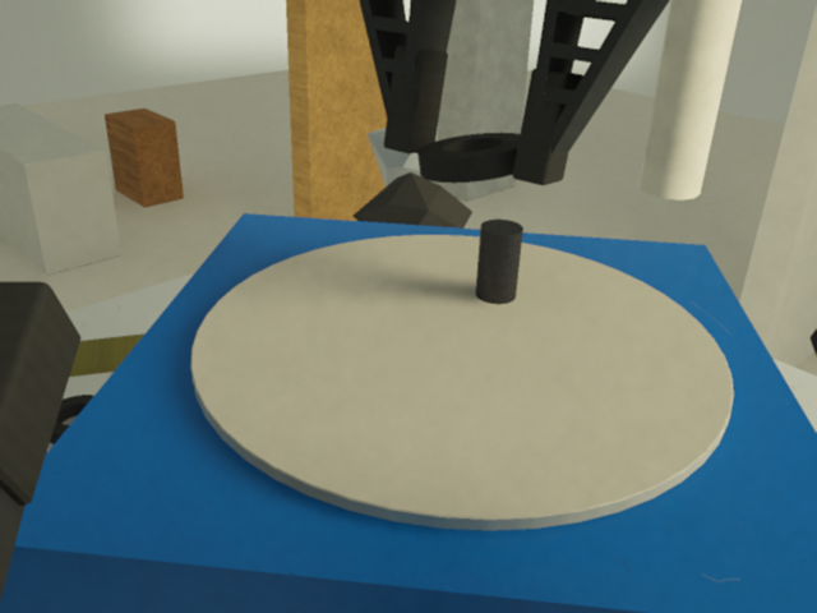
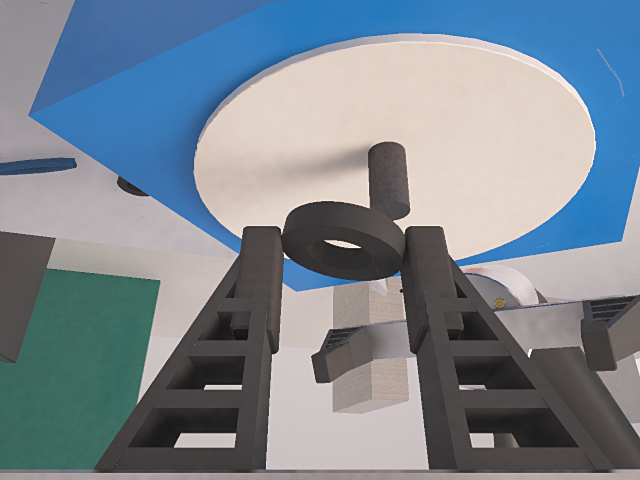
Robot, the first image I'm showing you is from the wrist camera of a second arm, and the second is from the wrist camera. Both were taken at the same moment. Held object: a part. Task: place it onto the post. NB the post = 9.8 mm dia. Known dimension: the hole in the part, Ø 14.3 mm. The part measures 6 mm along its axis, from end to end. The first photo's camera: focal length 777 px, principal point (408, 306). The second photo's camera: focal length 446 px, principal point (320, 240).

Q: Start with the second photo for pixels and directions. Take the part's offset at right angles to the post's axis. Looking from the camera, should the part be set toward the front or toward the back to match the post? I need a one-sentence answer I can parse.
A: It should be set toward the back.
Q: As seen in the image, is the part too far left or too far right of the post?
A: Too far left
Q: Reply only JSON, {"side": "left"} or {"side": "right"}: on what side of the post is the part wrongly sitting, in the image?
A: {"side": "left"}
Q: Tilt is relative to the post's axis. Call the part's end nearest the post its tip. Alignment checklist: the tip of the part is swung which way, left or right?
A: right
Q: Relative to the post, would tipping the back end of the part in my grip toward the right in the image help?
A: Yes
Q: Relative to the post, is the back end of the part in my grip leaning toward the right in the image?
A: No
